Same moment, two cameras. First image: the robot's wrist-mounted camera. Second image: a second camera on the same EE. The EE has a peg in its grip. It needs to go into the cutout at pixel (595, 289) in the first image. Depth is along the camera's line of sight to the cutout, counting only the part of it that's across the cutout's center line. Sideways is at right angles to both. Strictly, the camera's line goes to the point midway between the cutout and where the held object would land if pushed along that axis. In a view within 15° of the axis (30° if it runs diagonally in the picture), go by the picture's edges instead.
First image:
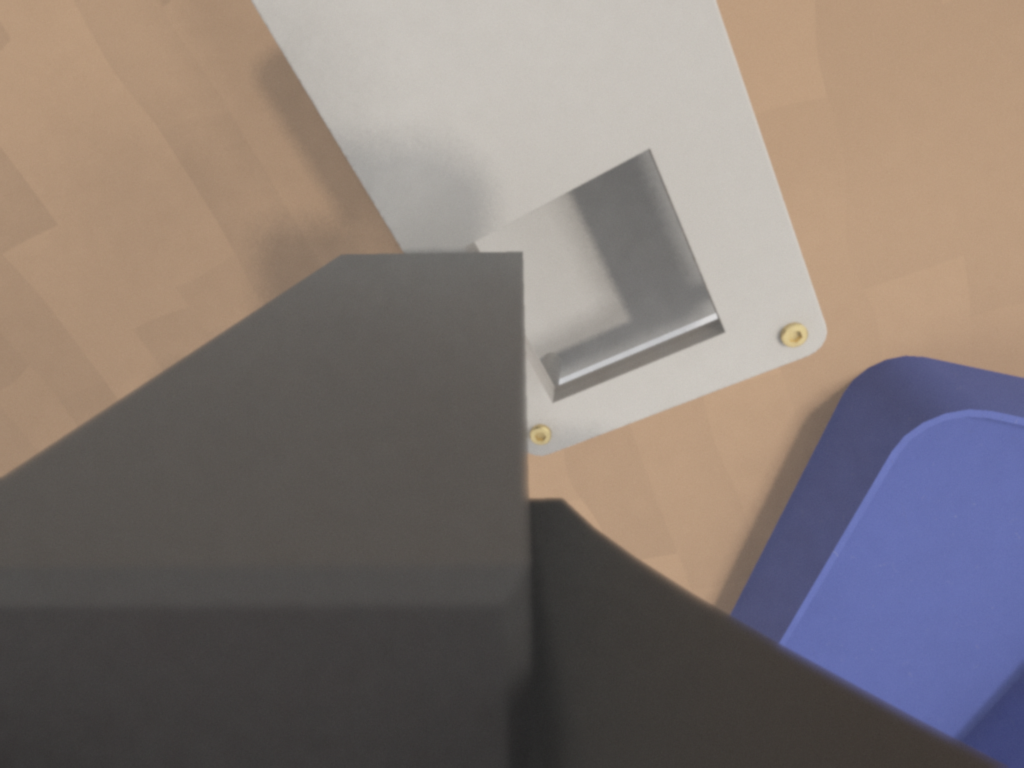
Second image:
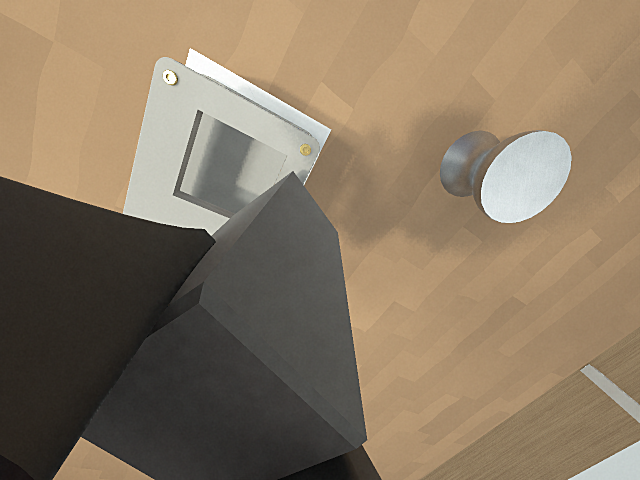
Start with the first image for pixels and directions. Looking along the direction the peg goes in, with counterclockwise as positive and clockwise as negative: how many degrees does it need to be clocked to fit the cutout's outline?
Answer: 27°

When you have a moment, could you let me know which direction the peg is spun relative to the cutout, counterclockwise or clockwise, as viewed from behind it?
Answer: Clockwise

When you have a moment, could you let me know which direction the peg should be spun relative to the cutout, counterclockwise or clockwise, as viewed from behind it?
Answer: Counterclockwise

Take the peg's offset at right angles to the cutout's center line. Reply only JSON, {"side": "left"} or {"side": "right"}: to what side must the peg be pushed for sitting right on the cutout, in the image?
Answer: {"side": "right"}

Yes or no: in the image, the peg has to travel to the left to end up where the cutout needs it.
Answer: No

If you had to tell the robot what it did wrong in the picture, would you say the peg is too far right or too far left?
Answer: I'd say it's too far left.

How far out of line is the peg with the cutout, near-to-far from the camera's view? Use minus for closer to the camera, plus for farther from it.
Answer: +15.8 mm

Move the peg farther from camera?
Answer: No

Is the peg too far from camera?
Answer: Yes

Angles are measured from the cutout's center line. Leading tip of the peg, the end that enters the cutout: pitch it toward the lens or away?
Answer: Toward the lens

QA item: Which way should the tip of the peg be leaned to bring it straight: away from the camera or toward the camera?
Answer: The tip should be leaned 5° toward the camera.

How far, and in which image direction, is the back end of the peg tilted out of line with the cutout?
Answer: 5° to the right

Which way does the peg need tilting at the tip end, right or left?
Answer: Right
